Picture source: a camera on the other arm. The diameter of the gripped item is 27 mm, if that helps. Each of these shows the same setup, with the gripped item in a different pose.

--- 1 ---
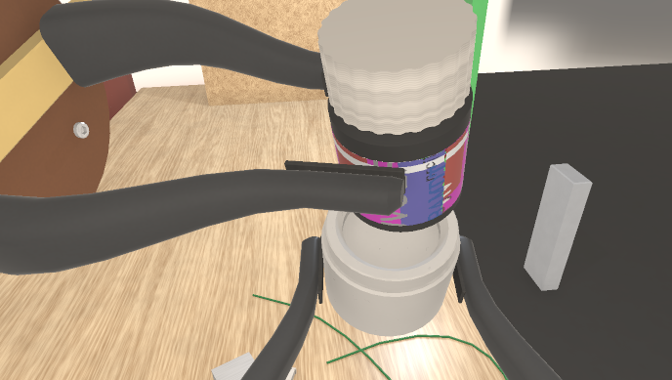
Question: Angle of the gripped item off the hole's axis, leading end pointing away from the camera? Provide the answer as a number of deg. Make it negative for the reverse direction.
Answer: 2
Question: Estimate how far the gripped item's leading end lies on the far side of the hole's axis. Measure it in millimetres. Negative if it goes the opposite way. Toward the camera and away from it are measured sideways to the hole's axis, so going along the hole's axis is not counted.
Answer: -7.6
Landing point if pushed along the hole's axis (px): (395, 245)

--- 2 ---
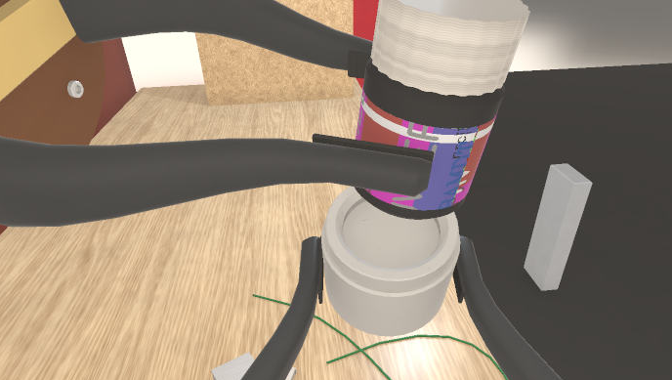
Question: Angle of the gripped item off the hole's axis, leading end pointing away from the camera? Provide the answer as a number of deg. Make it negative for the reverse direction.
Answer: -11
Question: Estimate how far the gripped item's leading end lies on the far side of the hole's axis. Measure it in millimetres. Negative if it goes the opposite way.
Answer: -7.4
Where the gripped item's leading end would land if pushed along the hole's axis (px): (398, 244)

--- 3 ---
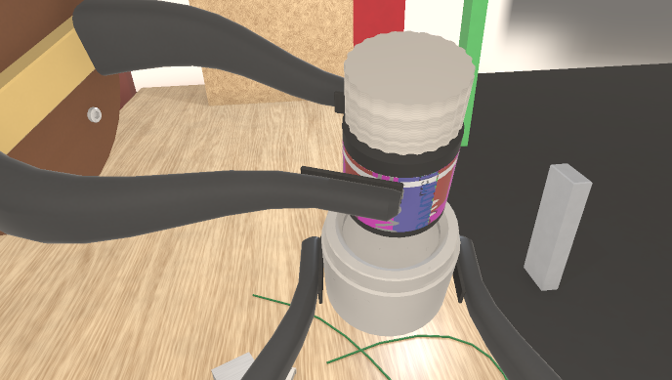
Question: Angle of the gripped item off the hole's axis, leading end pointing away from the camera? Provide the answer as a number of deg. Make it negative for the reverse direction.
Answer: 0
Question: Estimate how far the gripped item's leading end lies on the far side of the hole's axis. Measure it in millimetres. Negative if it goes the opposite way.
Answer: 0.0
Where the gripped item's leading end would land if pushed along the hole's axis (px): (391, 223)

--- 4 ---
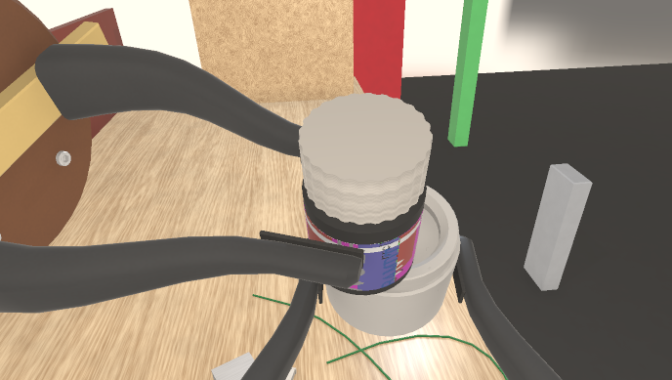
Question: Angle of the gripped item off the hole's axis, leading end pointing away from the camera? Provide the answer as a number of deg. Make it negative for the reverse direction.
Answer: 0
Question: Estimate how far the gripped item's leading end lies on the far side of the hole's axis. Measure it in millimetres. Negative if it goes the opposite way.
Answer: -13.5
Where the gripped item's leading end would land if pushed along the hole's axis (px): (362, 260)

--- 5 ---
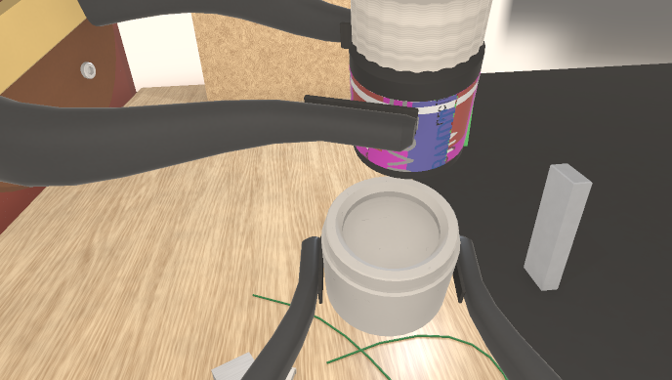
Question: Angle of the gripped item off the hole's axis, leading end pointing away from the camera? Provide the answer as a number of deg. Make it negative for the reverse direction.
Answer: 1
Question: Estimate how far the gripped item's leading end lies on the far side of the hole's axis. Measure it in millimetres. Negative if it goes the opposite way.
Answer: 5.5
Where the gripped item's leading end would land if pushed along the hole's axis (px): (398, 209)

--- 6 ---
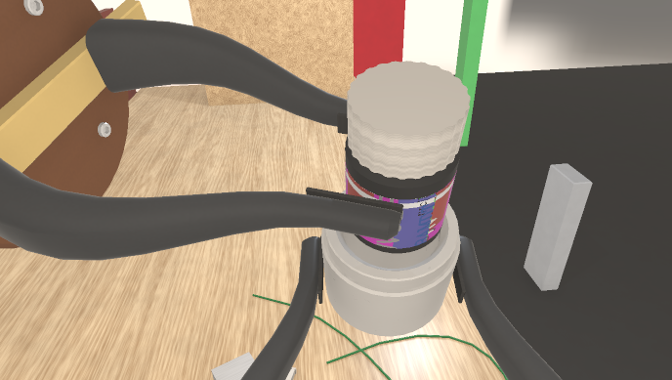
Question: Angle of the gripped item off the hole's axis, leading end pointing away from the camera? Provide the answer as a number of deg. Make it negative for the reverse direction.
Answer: 0
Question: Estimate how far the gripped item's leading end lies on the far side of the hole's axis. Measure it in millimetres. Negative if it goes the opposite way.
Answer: 0.1
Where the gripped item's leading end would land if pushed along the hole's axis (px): (393, 223)

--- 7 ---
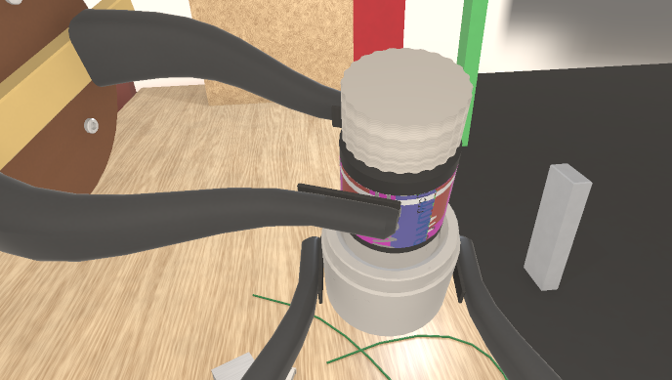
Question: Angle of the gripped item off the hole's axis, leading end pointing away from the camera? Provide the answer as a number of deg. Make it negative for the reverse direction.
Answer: 0
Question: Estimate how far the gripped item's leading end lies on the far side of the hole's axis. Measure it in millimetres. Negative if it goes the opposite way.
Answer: -3.6
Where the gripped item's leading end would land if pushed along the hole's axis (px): (389, 233)
